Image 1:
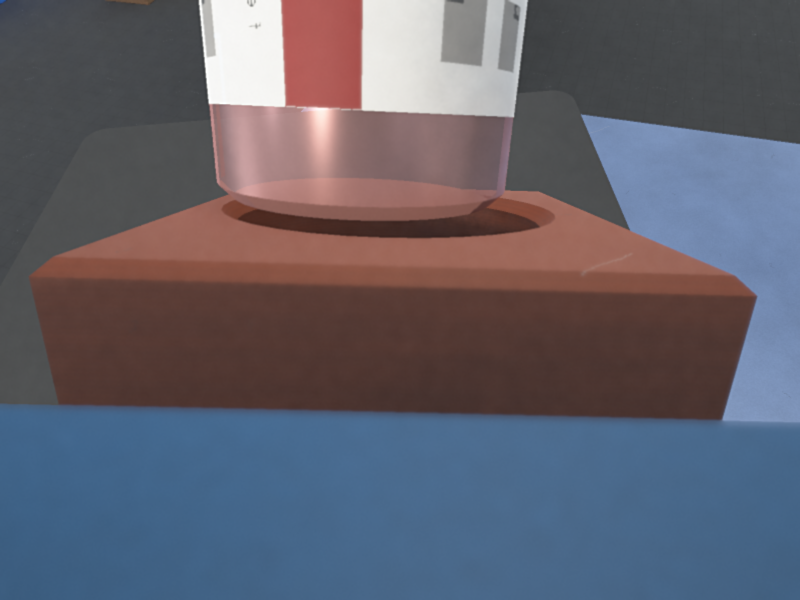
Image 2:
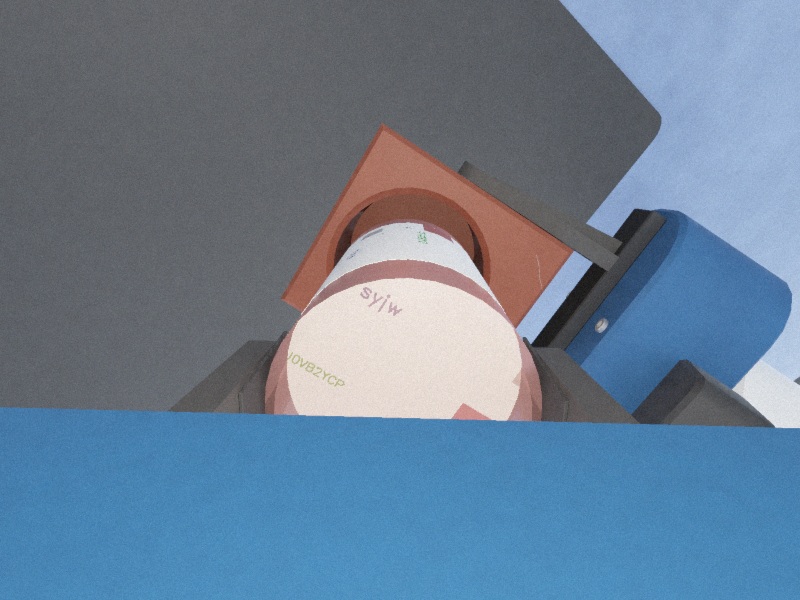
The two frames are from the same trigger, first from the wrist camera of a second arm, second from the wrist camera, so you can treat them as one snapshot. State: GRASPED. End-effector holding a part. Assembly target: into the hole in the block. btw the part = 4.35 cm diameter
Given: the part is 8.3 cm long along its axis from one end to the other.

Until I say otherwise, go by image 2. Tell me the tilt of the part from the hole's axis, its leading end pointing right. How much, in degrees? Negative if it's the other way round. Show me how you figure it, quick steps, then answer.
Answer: Leading end at (405, 287)
50 mm back along its center line: (404, 343)
If it were straight, that would be at (395, 341)
The difference has a component of 9.1 px right
At about 4.59 px/mm, that's 9.1 / 4.59 = 2.0 mm
Its rear end leans asin(2.0 / 50) = 2° that way, so its leading end points left
Answer: -2

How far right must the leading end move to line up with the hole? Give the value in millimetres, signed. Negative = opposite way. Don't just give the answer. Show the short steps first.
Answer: Leading end at (405, 287), hole at (407, 272)
Gap along the axis ≈ 1.9 mm
Pushed straight in, it lands at (406, 286)
Its miss has a component of 1.5 px left
Scale that way ≈ 3.14 px/mm
Offset = 1.5 / 3.14 = 0.5 mm
Answer: 0.5

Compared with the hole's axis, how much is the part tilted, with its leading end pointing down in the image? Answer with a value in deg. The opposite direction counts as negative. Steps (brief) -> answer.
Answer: Leading end at (405, 287)
50 mm back along its center line: (404, 343)
If it were straight, that would be at (395, 341)
The difference has a component of 1.9 px down in the image
At about 4.33 px/mm, that's 1.9 / 4.33 = 0.4 mm
Its rear end leans asin(0.4 / 50) = 0° that way
Answer: 0

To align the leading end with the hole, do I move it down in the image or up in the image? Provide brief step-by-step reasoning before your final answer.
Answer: Leading end at (405, 287), hole at (407, 272)
Gap along the axis ≈ 1.9 mm
Pushed straight in, it lands at (406, 286)
Its miss has a component of 14.0 px down in the image
Scale that way ≈ 3.07 px/mm
Offset = 14.0 / 3.07 = 4.6 mm
Answer: up
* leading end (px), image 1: (364, 194)
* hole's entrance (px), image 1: (390, 205)
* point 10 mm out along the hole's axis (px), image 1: (391, 141)
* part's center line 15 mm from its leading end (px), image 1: (365, 91)
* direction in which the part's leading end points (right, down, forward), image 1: [-0.04, 0.93, 0.37]
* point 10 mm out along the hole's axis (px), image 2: (406, 278)
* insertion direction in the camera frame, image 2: [0.05, -0.27, 0.96]
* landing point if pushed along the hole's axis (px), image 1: (364, 206)

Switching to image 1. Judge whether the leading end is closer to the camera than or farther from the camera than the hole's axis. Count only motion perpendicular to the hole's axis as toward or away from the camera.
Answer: closer
